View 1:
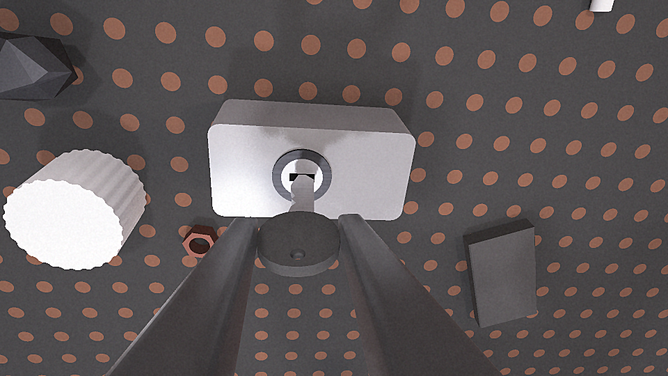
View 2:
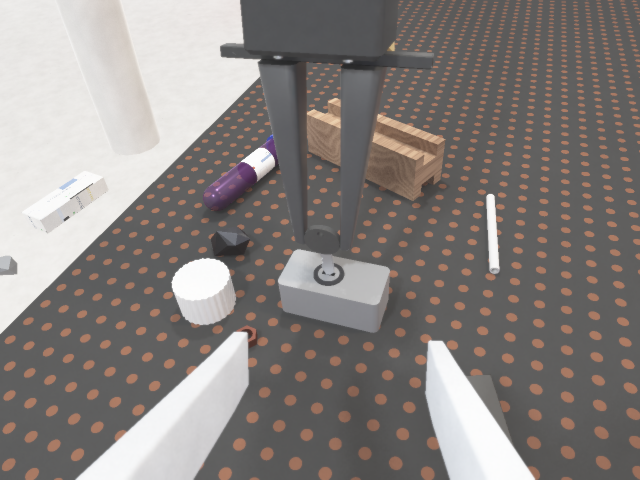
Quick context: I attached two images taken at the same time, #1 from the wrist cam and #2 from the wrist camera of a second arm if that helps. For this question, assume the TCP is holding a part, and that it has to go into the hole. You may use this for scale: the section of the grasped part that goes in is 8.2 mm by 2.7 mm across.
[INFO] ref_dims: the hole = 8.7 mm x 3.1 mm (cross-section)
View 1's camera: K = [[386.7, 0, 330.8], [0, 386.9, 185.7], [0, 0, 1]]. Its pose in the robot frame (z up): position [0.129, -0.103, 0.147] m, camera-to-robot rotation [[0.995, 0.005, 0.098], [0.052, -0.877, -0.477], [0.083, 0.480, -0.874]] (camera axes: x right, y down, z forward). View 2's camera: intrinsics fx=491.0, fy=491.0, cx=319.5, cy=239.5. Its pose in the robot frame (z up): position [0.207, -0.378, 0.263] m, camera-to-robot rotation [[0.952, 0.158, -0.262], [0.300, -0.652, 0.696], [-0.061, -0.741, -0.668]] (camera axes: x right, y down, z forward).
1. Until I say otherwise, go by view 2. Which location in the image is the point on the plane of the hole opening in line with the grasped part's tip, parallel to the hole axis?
(328, 273)
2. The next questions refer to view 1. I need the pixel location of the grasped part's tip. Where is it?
(302, 178)
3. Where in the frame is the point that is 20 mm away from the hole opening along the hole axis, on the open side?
(303, 208)
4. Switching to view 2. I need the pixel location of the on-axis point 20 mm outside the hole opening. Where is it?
(327, 251)
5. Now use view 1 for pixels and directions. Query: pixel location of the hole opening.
(302, 177)
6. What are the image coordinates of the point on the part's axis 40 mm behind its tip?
(297, 262)
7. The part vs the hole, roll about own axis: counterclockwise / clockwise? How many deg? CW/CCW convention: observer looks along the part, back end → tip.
counterclockwise, 4 degrees
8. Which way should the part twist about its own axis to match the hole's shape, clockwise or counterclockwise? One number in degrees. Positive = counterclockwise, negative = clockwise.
-4
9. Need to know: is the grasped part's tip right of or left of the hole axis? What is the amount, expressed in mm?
0.0 mm
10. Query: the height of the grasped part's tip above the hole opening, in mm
0.3 mm
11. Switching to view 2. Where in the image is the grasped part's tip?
(328, 273)
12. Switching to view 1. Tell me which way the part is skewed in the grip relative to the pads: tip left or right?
right
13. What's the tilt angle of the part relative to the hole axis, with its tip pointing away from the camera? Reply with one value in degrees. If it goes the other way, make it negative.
-5
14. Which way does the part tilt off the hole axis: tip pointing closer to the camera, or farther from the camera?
closer
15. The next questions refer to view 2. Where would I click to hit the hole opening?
(328, 273)
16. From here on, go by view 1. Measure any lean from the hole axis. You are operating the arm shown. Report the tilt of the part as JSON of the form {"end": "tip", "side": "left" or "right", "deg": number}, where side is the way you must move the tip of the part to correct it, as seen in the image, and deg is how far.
{"end": "tip", "side": "left", "deg": 3}
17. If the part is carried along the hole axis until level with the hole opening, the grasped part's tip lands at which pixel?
(302, 177)
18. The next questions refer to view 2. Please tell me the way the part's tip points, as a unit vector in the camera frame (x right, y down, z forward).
[0.13, 0.68, 0.72]
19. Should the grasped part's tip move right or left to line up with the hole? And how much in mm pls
0.0 mm
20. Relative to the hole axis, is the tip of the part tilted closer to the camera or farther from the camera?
farther
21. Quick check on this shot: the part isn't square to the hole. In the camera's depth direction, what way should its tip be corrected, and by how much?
Toward the camera, 4°
